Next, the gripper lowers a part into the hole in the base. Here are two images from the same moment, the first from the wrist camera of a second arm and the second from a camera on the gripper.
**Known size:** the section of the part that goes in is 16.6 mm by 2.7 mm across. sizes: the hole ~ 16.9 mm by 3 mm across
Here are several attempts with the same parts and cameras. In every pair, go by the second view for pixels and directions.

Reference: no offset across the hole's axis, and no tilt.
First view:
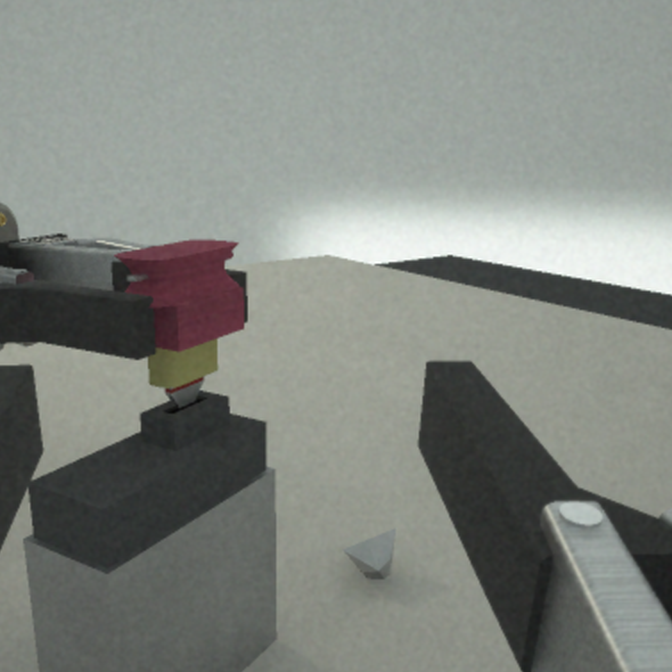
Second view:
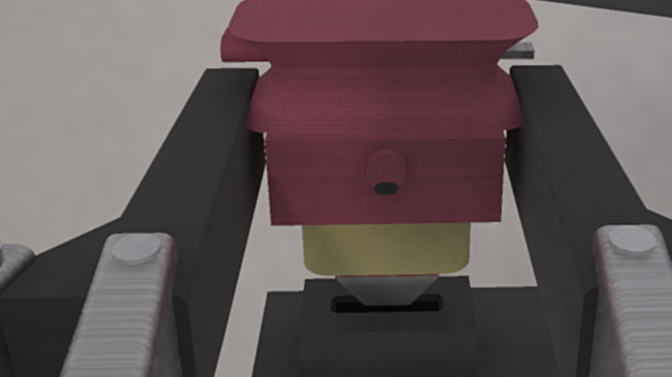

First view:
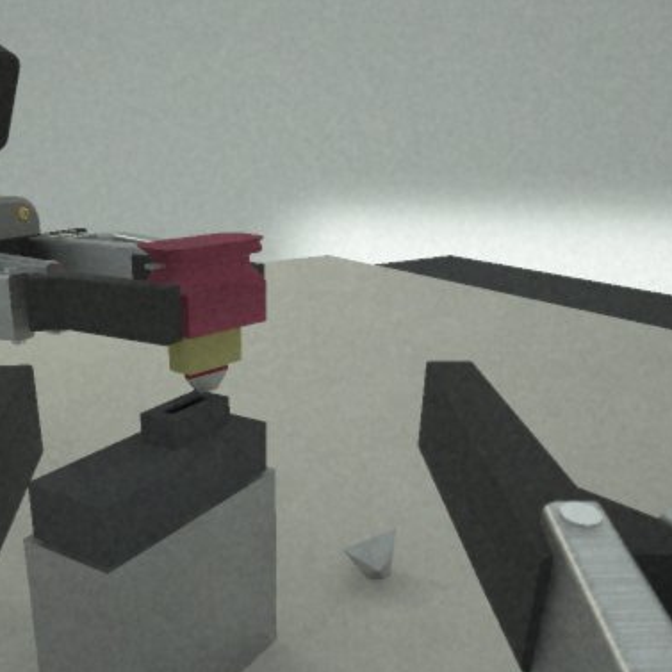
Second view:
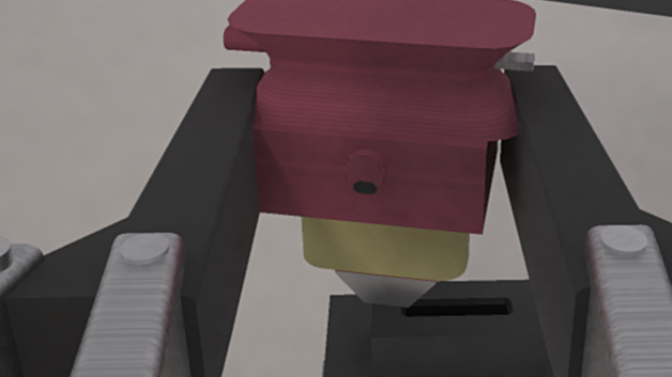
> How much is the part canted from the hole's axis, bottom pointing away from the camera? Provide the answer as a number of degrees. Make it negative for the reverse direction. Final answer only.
0
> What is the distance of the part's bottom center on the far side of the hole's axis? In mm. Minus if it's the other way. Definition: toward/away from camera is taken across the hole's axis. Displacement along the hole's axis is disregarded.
-0.7
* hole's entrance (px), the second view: (456, 307)

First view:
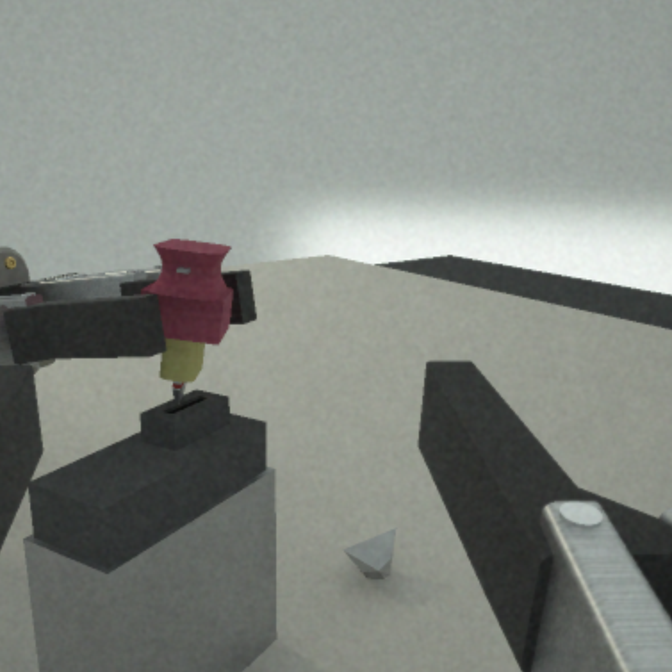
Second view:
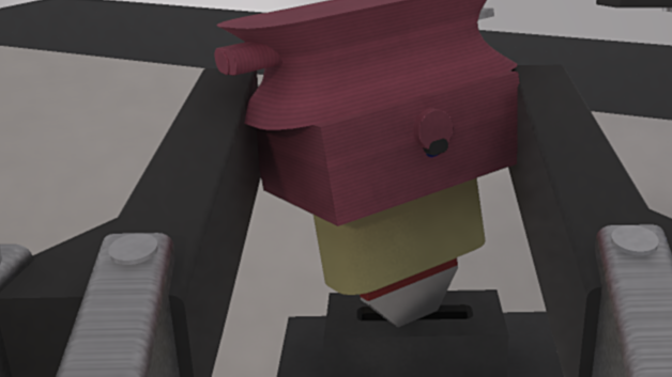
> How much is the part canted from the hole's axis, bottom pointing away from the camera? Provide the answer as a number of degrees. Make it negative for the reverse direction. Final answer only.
-4
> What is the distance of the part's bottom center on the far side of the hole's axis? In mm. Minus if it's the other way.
-2.9
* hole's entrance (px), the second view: (414, 312)

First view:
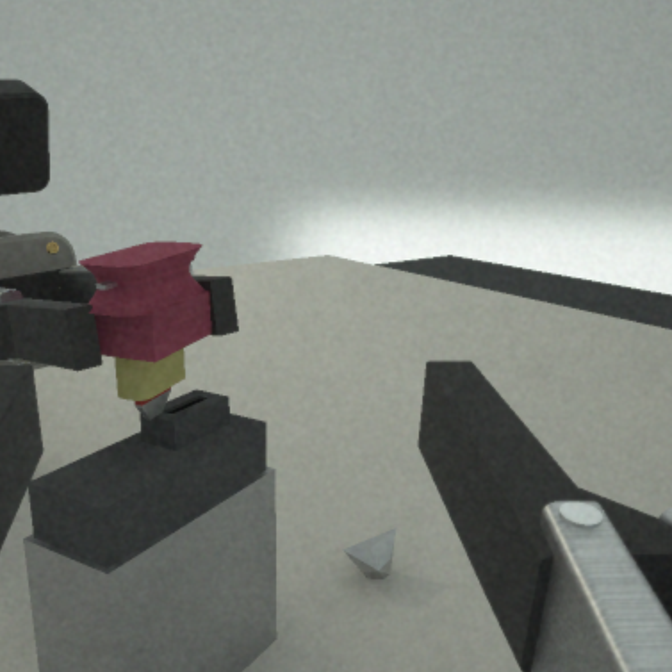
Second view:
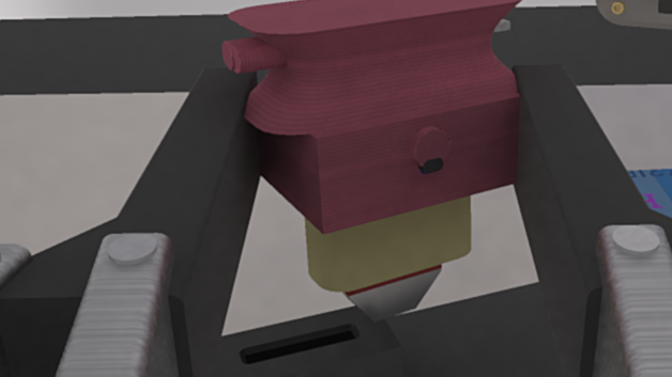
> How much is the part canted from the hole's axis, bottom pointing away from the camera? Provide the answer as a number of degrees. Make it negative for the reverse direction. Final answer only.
0
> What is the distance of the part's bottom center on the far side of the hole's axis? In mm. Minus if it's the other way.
4.1
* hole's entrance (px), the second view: (300, 343)

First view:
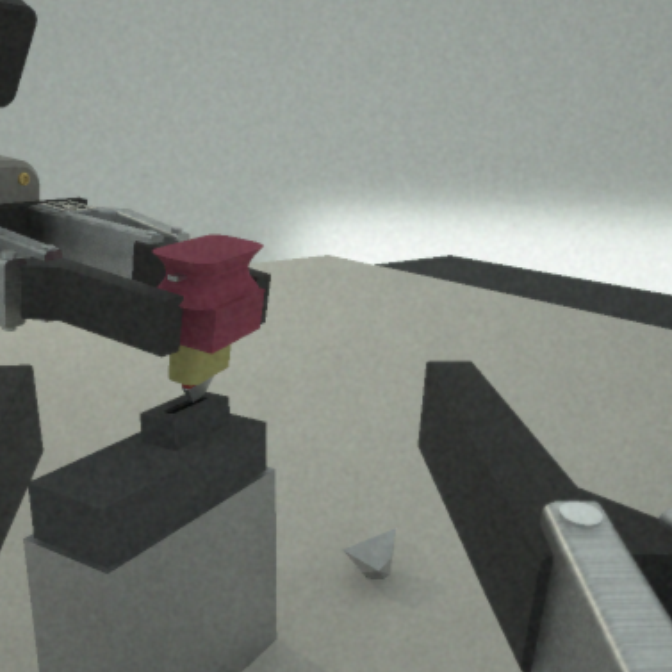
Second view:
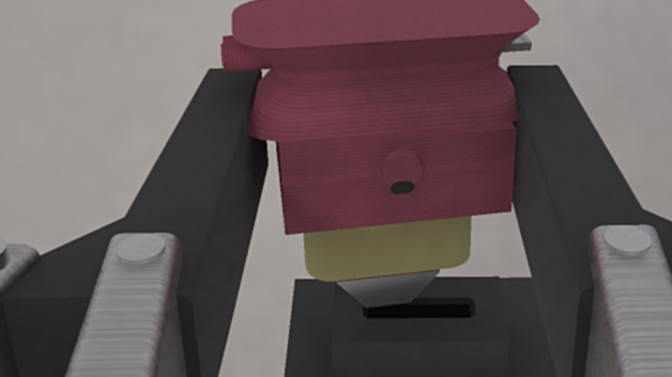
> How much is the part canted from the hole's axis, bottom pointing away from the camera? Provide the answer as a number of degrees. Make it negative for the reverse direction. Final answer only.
-8
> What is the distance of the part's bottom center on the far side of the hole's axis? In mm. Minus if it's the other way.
0.3
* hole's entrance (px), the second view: (419, 307)

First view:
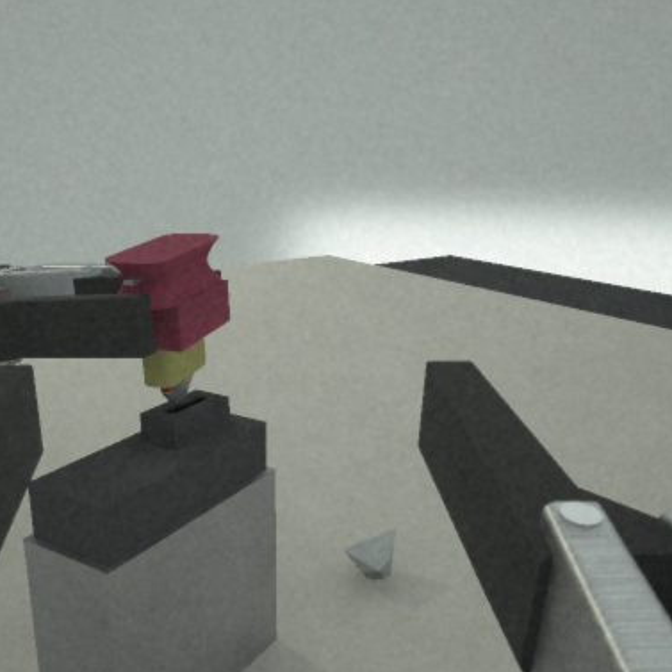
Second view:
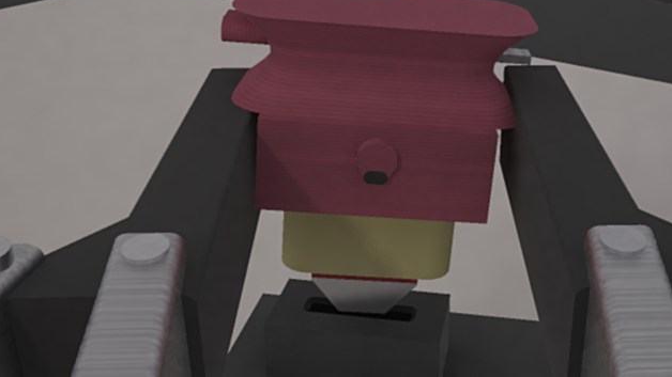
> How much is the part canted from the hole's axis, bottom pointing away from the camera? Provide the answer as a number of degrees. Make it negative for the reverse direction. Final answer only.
1
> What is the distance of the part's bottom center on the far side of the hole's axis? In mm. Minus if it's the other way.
-2.2
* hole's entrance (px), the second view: (360, 308)
